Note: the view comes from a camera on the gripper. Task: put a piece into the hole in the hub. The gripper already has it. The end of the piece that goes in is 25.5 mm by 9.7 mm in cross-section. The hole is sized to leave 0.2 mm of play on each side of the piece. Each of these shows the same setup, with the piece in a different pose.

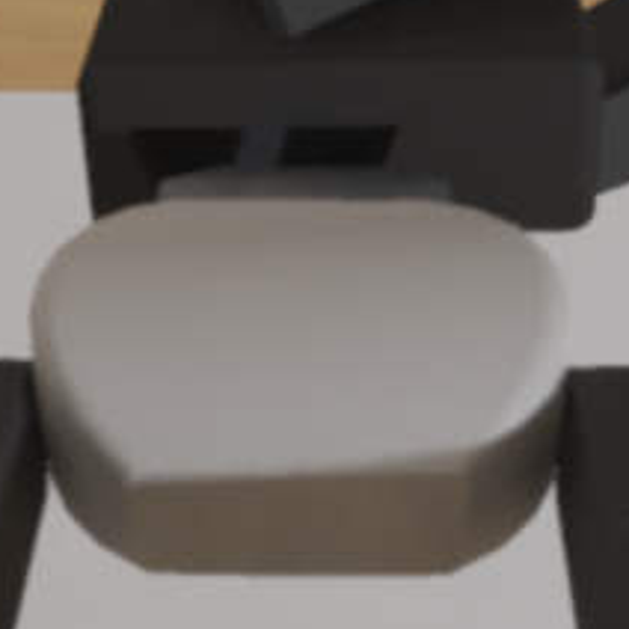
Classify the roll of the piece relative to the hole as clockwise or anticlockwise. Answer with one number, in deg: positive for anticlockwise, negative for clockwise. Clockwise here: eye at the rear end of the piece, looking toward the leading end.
-1

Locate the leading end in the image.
(306, 194)

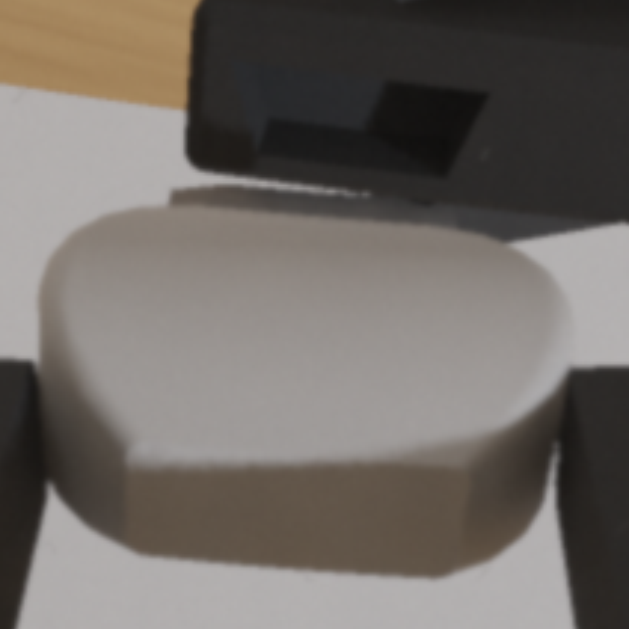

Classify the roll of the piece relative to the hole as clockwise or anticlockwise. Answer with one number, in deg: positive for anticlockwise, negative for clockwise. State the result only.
0

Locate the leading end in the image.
(310, 219)

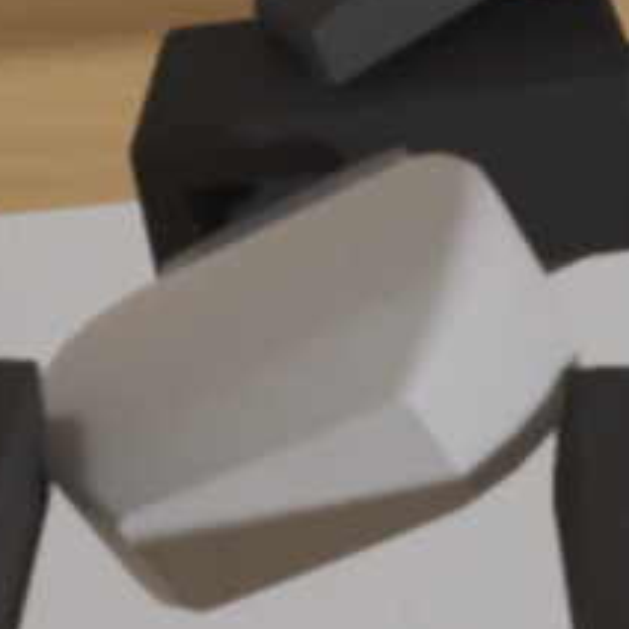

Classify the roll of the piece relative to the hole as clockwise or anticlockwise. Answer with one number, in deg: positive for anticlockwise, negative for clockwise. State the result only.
21

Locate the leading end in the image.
(310, 219)

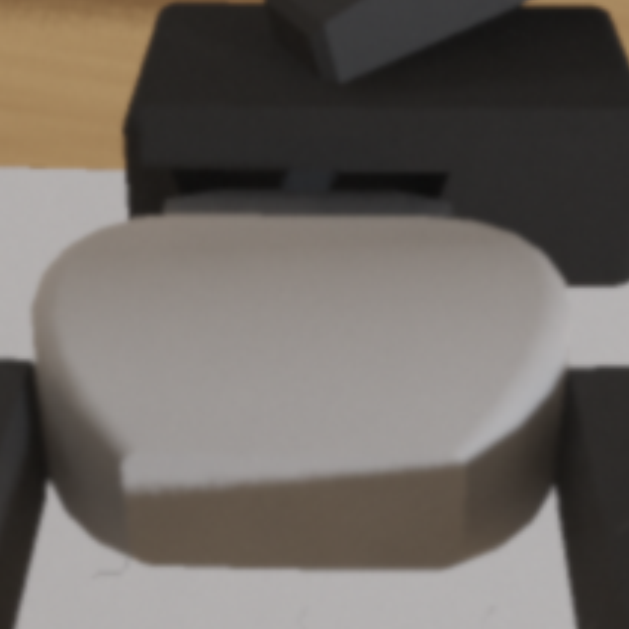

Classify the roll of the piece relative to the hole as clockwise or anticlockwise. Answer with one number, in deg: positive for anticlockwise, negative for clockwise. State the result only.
0

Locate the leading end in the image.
(310, 219)

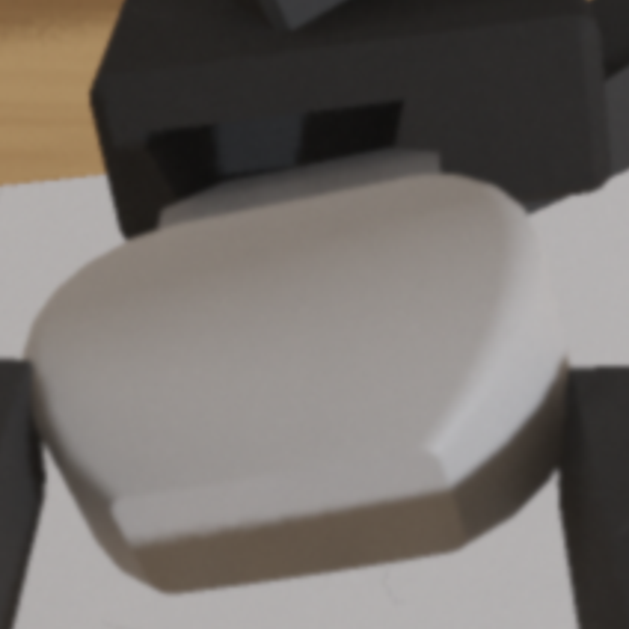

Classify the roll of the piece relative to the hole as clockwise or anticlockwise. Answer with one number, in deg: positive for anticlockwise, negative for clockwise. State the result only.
7

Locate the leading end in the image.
(316, 192)

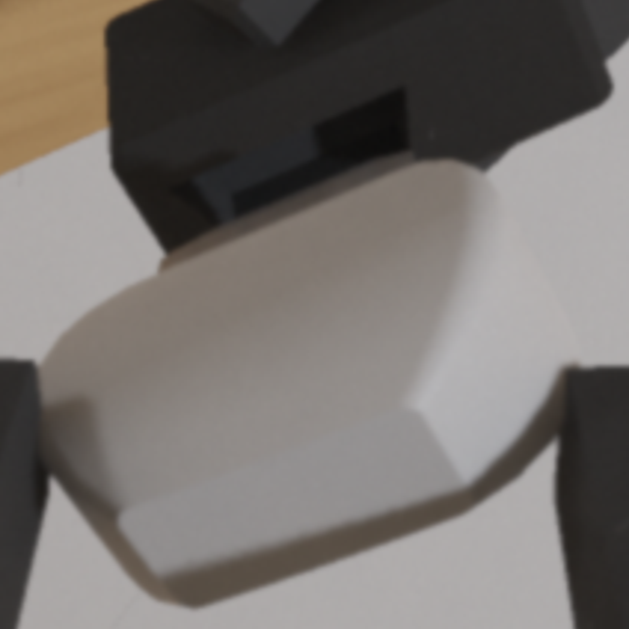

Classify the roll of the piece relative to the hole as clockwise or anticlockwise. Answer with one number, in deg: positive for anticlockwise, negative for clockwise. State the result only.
3

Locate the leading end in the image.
(310, 219)

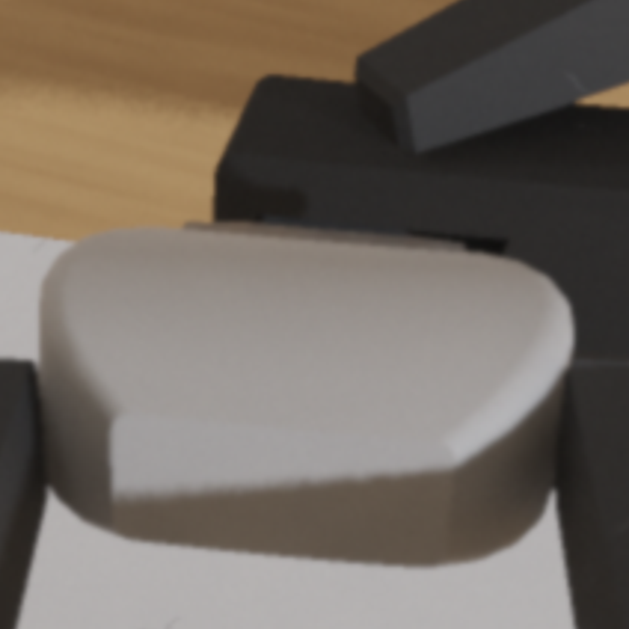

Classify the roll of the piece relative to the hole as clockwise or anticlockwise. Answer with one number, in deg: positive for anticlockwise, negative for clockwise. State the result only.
1

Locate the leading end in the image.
(325, 259)

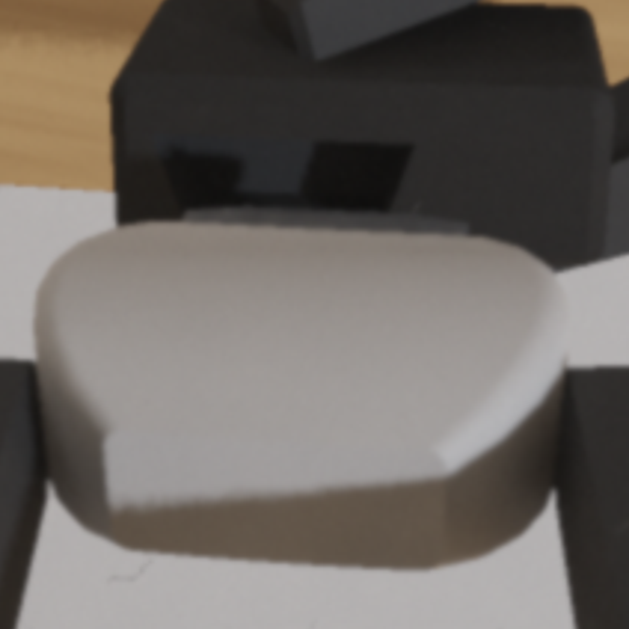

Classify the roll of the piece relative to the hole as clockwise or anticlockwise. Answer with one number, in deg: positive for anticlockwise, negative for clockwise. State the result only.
0

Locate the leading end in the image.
(331, 239)
